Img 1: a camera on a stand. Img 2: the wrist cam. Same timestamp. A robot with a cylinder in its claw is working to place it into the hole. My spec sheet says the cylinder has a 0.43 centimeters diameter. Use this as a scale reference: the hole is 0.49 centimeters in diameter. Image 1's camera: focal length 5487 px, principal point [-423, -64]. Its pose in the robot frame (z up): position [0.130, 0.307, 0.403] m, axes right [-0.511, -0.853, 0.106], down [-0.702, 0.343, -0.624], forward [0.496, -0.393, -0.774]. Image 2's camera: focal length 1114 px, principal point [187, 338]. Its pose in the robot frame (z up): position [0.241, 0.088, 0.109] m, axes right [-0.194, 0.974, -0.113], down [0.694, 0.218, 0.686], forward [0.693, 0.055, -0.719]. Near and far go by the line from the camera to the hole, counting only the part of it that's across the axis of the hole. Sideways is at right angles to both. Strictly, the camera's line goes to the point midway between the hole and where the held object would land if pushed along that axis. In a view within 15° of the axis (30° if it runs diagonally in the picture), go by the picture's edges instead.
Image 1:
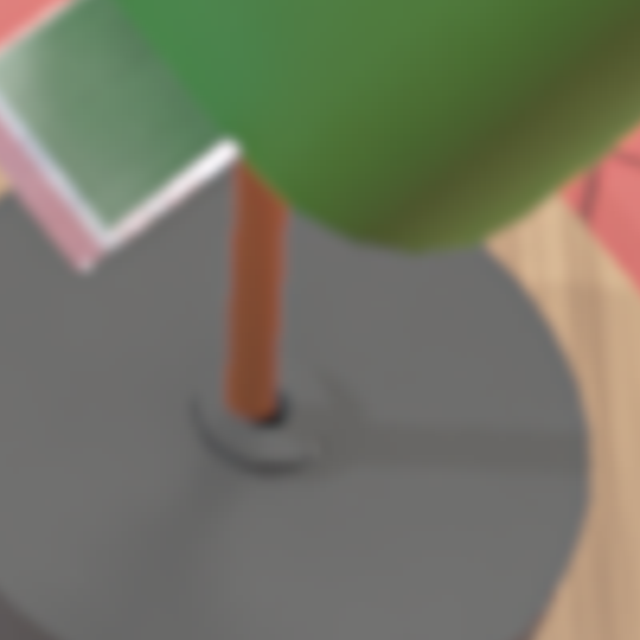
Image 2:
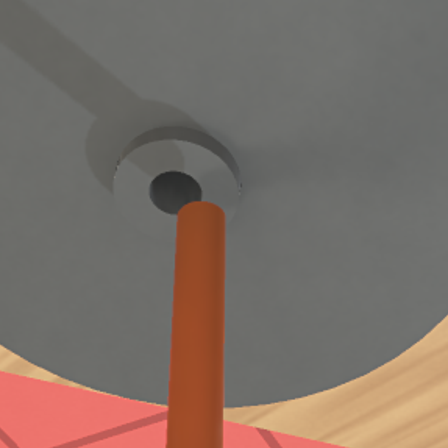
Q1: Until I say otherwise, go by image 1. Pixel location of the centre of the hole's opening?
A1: [264, 405]
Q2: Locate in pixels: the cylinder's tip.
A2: [250, 399]
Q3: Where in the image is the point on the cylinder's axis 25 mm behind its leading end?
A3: [260, 209]
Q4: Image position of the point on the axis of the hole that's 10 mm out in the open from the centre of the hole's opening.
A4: [289, 337]
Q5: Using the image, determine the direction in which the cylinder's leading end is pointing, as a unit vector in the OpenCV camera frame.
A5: [0.06, 0.67, 0.74]
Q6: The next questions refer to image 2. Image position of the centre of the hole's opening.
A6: [175, 193]
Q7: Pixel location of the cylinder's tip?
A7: [201, 218]
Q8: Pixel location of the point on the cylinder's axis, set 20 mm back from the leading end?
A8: [195, 407]
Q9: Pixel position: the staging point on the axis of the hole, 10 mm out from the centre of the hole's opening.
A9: [161, 264]
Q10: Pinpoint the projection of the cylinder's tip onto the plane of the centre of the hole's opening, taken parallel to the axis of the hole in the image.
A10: [205, 196]
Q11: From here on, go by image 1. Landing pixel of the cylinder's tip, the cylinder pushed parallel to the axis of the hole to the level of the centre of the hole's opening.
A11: [242, 420]
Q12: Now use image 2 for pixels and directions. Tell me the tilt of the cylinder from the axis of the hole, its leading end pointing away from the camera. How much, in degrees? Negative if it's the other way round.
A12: -8
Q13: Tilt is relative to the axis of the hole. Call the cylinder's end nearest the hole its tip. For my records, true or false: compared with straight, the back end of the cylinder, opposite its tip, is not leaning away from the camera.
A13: False
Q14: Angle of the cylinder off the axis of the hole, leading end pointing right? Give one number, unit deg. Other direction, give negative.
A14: -6
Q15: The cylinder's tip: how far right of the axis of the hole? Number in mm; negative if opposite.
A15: +3
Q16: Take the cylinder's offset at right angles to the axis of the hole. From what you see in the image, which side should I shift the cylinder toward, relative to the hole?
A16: The left
